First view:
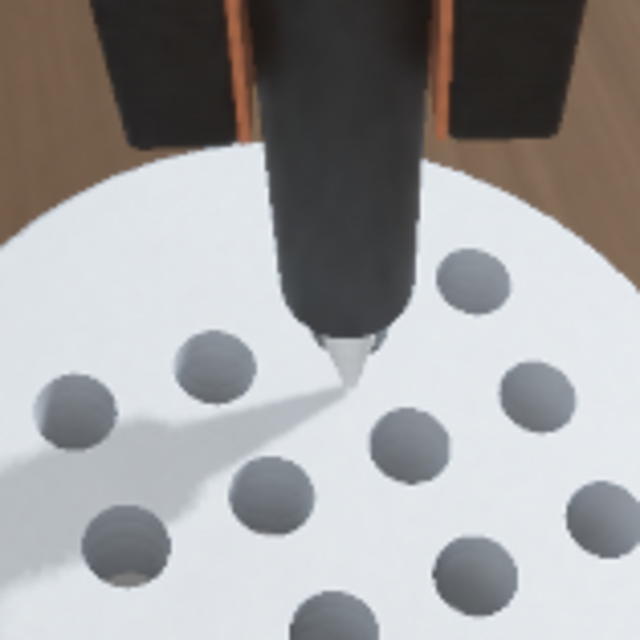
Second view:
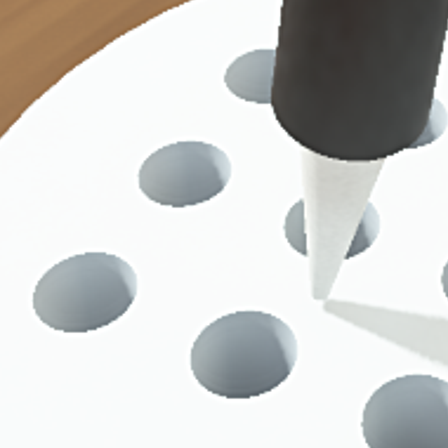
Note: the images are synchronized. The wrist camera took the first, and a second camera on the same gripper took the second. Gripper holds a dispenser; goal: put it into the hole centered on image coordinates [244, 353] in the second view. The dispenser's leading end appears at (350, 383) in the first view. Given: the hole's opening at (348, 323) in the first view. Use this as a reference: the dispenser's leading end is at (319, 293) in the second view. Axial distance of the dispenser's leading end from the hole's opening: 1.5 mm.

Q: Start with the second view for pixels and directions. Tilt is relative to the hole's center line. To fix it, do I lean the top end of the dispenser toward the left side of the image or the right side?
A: Left side
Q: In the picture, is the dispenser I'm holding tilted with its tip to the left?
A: Yes
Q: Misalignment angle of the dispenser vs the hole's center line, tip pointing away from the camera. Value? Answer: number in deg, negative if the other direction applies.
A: 5
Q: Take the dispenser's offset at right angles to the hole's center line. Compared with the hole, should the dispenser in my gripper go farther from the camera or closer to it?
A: It should go closer to the camera.
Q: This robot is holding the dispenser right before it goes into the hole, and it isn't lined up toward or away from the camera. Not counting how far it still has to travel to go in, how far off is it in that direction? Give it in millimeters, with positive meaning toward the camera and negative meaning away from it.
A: -5.6 mm
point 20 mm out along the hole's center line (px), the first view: (369, 245)
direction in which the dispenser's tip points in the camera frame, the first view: [0.00, 0.56, 0.83]
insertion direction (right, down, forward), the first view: [-0.14, 0.59, 0.79]
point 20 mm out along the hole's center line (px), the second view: (234, 211)
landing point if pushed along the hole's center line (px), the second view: (320, 302)
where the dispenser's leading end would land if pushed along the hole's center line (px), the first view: (349, 388)
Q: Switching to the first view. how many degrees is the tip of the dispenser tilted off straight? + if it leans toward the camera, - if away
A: -4°
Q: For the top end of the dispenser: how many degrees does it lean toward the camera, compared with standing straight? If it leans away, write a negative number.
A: +4°
